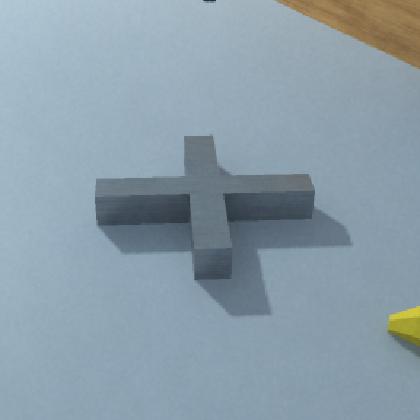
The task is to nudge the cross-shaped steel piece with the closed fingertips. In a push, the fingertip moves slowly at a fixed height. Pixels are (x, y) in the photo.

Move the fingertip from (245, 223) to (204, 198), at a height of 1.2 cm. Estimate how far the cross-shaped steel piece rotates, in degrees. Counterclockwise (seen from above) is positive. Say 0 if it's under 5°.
0
